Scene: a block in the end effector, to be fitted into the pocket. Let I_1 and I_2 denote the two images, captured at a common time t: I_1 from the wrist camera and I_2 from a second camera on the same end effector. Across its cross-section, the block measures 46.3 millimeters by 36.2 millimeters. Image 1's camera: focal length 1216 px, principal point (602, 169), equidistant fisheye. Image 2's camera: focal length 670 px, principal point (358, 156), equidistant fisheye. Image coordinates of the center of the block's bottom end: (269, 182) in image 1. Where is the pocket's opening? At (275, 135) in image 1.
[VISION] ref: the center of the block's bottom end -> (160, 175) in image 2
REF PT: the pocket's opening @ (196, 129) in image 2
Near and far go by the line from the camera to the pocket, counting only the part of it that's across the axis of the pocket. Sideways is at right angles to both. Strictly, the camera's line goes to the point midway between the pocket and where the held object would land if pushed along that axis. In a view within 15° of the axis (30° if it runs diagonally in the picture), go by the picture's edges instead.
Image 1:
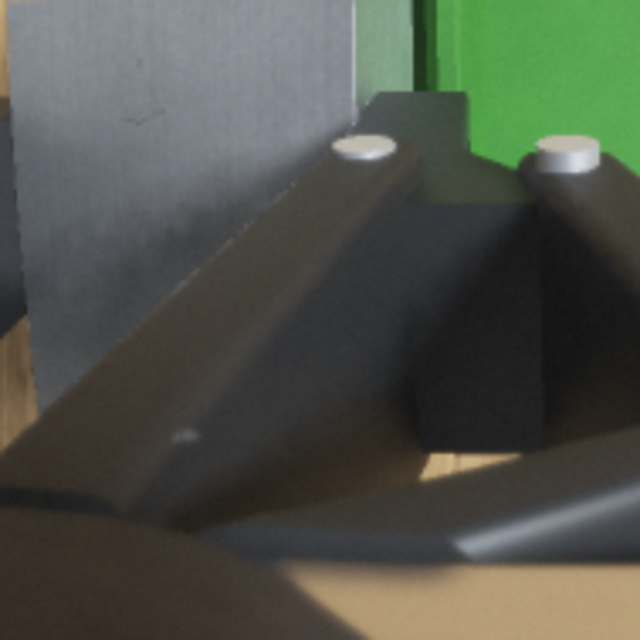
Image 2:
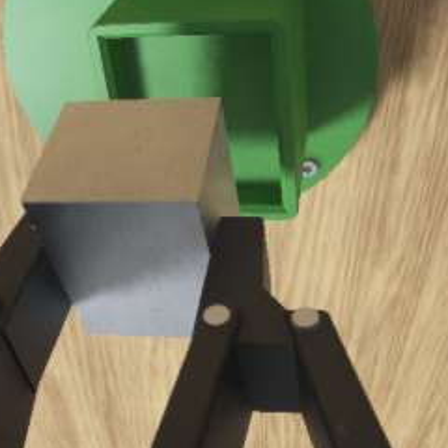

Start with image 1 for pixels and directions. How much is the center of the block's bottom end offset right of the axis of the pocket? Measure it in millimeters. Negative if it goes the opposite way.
+4.7
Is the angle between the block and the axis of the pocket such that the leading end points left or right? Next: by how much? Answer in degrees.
1.0 deg right
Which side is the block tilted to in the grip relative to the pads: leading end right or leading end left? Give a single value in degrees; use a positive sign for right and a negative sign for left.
+1.0
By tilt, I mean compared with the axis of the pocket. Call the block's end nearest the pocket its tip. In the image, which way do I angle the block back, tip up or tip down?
Tip up
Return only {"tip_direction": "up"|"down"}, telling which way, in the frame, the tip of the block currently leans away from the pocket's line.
{"tip_direction": "down"}
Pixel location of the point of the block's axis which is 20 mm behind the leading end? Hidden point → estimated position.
(215, 213)
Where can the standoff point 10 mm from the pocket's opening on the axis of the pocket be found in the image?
(256, 155)
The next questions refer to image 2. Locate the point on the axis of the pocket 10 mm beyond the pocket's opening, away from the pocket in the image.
(188, 150)
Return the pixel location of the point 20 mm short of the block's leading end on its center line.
(143, 238)
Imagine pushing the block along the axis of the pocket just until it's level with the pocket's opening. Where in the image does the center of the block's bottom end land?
(179, 129)
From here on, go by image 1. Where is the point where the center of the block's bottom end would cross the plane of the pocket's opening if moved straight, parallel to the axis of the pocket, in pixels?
(308, 136)
